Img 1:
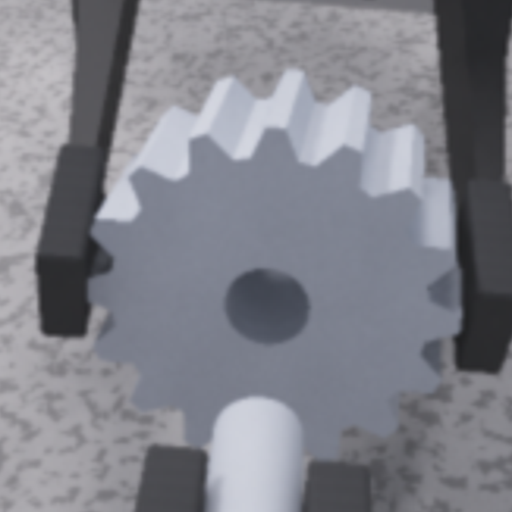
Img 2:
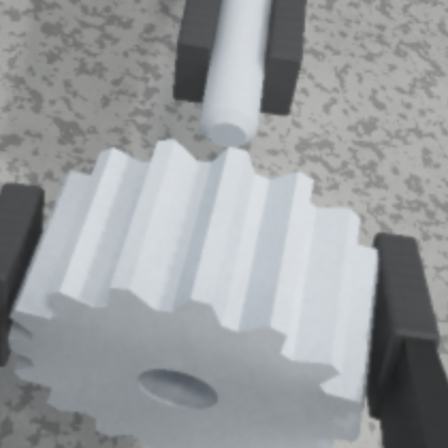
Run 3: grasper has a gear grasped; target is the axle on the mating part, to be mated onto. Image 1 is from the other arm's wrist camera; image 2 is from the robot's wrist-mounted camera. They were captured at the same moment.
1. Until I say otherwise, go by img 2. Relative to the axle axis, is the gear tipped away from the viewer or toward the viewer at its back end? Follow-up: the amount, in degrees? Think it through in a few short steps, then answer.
Leading end at (212, 248)
20 mm back along its center line: (183, 363)
If it were straight, that would be at (195, 366)
The difference has a component of 0.3 px toward the viewer
At about 3.05 px/mm, that's 0.3 / 3.05 = 0.1 mm
Its back end leans asin(0.1 / 20) = 0° that way
Answer: 0 degrees

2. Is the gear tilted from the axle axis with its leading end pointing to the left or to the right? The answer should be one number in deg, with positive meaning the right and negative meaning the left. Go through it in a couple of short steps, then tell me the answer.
Leading end at (212, 248)
20 mm back along its center line: (183, 363)
If it were straight, that would be at (195, 366)
The difference has a component of 11.8 px to the left
At about 6.95 px/mm, that's 11.8 / 6.95 = 1.7 mm
Its back end leans asin(1.7 / 20) = 5° that way, so its leading end points to the right
Answer: 5

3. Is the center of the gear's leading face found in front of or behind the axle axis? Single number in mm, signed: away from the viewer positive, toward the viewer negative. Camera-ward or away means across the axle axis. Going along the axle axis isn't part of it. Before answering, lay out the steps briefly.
Img 2: leading end at (212, 248), axle at (227, 135)
Img 1: leading end at (267, 306), axle at (259, 427)
Let g be the gap along the axis, d the offset away from img 2's camera, and s the offset to the right in img 2
s ≈ 0.2 mm
In img 2 it looks 18.2 mm out along the axis: 0.77 g + 0.64 d = 18.2
In img 1 it looks 16.4 mm out along the axis: 0.55 g - 0.83 d + 0.03 s = 16.4
Solving: g = 25.8 mm, d = -2.6 mm
Answer: -2.6
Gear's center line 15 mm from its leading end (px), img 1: (279, 259)
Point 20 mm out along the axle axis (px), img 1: (265, 344)
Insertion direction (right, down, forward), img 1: [-0.06, 0.46, -0.89]
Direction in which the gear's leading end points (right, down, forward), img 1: [-0.14, 0.45, -0.88]
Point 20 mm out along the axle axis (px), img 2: (213, 227)
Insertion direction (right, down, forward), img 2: [0.14, -0.74, 0.66]
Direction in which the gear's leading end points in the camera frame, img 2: [0.22, -0.72, 0.66]
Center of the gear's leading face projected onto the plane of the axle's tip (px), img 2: (229, 126)
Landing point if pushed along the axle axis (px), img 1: (259, 408)
